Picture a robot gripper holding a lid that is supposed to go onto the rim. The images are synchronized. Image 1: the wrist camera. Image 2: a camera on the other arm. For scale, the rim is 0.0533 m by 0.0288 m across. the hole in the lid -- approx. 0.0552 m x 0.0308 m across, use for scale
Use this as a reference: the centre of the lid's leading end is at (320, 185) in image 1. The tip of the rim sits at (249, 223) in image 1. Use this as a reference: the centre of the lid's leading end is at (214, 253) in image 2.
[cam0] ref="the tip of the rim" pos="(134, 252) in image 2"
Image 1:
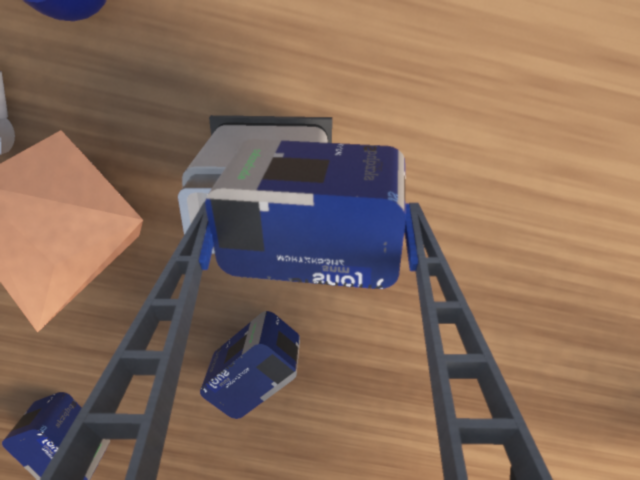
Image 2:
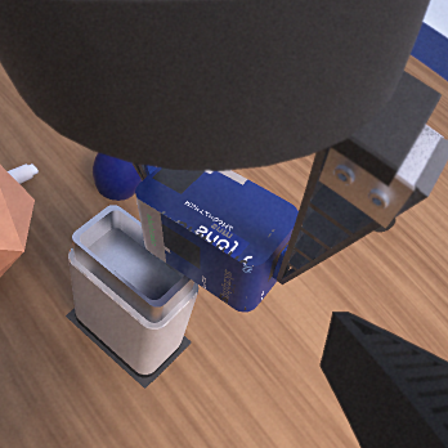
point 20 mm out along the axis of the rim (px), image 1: (240, 250)
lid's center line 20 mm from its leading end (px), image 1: (311, 216)
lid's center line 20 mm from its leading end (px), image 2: (215, 223)
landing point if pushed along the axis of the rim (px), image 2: (211, 262)
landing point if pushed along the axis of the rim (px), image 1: (320, 177)

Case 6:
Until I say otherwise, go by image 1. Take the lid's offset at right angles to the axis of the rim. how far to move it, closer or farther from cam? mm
farther, 25.5 mm

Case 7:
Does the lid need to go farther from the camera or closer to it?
Farther from the camera, by 25.5 mm.

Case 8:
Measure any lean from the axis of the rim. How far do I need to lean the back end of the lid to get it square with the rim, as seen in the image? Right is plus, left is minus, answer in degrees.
5.3°

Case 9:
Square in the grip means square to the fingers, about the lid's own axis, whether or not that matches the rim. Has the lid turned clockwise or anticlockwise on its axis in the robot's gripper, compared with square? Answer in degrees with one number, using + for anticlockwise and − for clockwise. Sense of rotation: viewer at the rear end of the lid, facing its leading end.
0.4

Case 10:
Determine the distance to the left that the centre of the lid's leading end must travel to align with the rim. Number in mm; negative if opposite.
22.7

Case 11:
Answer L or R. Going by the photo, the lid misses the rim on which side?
R

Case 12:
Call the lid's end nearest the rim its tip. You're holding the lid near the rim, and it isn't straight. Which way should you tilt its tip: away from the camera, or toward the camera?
away

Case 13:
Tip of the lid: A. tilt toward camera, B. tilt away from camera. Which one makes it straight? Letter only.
B
